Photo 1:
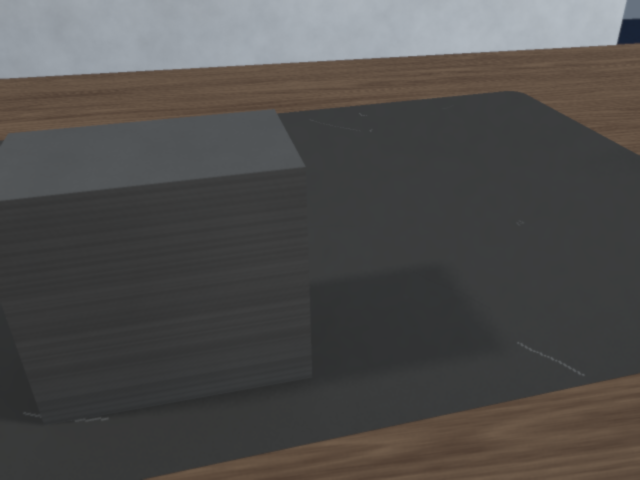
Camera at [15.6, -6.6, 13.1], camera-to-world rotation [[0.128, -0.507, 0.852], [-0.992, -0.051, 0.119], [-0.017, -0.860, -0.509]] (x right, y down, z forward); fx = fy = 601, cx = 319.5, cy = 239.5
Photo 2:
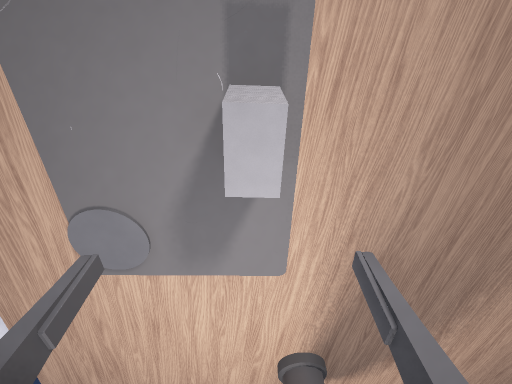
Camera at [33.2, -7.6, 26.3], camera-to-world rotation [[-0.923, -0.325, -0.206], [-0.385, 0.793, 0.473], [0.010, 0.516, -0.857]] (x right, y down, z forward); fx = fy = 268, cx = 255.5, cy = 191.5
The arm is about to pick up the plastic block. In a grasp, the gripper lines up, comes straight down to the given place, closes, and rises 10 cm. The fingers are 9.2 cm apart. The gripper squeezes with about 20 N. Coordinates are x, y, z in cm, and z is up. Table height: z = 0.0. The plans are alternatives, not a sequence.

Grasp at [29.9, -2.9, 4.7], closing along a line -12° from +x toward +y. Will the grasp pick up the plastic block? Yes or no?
No

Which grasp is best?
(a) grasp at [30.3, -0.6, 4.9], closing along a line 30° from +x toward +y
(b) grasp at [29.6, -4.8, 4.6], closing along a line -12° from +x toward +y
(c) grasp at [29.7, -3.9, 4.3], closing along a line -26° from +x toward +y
(a)

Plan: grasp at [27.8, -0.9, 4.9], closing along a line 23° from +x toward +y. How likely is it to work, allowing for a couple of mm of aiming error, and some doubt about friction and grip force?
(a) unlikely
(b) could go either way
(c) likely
b

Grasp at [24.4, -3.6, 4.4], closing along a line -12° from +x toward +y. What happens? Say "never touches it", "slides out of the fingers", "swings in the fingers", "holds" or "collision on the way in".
collision on the way in

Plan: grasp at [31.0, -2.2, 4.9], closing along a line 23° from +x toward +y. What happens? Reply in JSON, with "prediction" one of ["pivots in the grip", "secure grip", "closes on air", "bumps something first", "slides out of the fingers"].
{"prediction": "secure grip"}

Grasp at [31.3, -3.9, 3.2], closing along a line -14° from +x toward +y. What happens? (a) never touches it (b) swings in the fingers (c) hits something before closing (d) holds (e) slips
e
